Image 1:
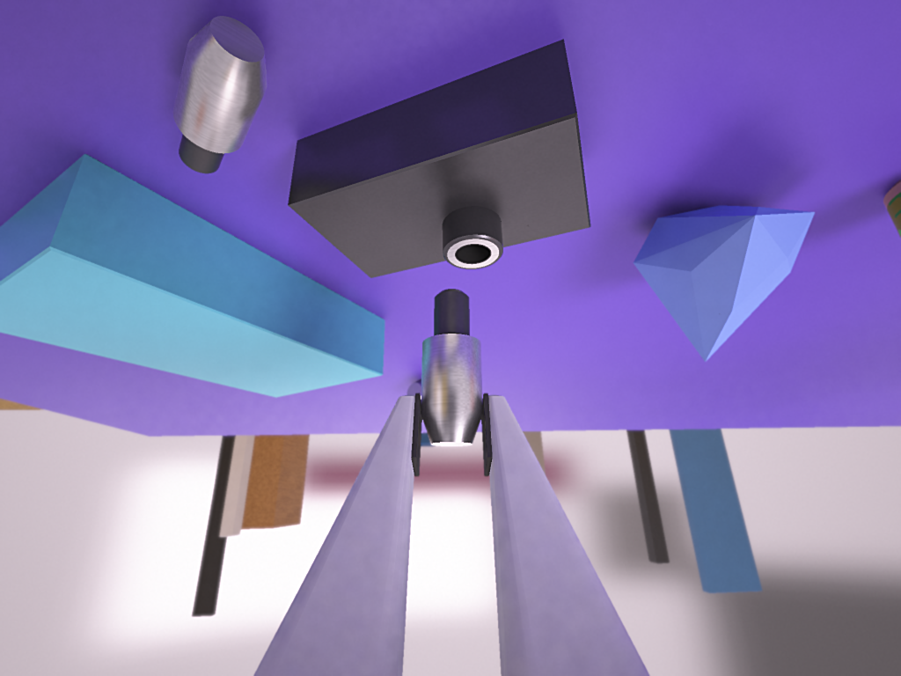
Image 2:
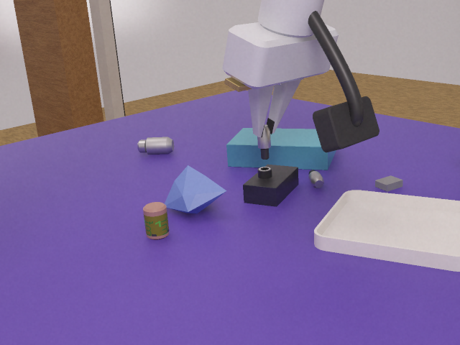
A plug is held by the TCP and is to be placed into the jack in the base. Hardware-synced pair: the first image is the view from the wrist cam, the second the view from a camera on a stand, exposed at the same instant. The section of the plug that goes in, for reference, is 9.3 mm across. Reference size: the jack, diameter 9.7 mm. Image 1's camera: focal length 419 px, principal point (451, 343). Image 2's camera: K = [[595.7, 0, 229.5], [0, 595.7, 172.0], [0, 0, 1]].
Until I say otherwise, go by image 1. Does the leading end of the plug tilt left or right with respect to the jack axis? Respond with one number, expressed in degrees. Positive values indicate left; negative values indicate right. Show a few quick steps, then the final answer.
Leading end at (451, 294)
30 mm back along its center line: (451, 406)
If it were straight, that would be at (454, 405)
The difference has a component of 3.2 px left
At about 4.15 px/mm, that's 3.2 / 4.15 = 0.8 mm
Its tail end leans asin(0.8 / 30) = 2° that way, so its leading end points right
Final answer: -2
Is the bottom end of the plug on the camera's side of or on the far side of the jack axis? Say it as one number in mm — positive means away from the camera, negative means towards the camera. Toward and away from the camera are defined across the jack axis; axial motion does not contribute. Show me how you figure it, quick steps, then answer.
Image 1: leading end at (451, 294), jack at (473, 254)
Image 2: leading end at (265, 158), jack at (264, 168)
Let g be the gap along the axis, d the offset away from image 1's camera, and s the offset to the right in image 1
s ≈ -6.1 mm
In image 1 it looks 10.0 mm out along the axis: 0.84 g + 0.54 d + 0.02 s = 10.0
In image 2 it looks 1.2 mm across the axis (right is positive): -0.74 d - 0.67 s = 1.2
Solving: g = 9.5 mm, d = 3.9 mm
Final answer: 3.9
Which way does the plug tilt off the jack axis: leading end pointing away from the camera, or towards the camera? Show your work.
If it were straight, the plug would be seen about 62° from end-on
It's seen about 64° from end-on
Its tail end leans 64 - 62 = 2° away from the camera, so its leading end points towards the camera
Final answer: Towards
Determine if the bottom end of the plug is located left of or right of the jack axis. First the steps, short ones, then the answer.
Leading end at (451, 294), jack at (473, 254)
Gap along the axis ≈ 9.6 mm
Pushed straight in, it lands at (450, 263)
Its miss has a component of 22.5 px left
Scale that way ≈ 3.72 px/mm
Offset = 22.5 / 3.72 = 6.0 mm
Final answer: Left
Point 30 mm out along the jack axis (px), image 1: (478, 361)
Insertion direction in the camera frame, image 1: [-0.02, -0.93, 0.36]
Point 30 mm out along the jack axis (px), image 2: (263, 143)
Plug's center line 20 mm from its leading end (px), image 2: (264, 141)
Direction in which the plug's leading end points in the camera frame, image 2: [0.07, 0.95, 0.29]
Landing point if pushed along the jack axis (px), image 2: (265, 166)
